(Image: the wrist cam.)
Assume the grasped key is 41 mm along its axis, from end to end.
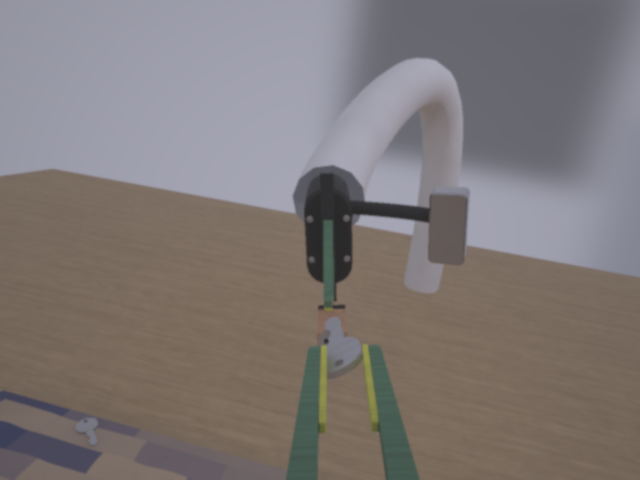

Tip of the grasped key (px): (331, 319)
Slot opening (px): (332, 340)
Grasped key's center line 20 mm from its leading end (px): (335, 342)
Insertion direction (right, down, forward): [0.00, -0.34, 0.94]
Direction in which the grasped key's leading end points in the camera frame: [-0.09, -0.29, 0.95]
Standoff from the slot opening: 0.3 mm
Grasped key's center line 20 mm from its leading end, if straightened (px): (332, 344)
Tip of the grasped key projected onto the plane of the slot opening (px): (331, 319)
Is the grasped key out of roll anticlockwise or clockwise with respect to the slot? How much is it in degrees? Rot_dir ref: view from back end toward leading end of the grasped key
23.3° anticlockwise
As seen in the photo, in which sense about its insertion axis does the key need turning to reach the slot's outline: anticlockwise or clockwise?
clockwise
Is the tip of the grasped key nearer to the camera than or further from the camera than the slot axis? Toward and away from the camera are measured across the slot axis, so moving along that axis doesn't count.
Nearer
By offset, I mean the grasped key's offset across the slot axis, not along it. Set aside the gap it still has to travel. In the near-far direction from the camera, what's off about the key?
It's too near the camera.
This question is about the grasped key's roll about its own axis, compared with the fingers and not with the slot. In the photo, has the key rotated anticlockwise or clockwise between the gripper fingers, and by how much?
It has rotated 23.4° anticlockwise between the fingers.
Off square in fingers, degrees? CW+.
-23.4°
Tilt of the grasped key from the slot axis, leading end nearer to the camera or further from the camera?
Further
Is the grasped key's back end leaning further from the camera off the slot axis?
No
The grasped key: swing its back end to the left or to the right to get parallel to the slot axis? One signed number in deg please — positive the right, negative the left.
-4.8
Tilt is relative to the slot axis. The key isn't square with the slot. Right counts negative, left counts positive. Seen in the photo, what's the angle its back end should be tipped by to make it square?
4.8°
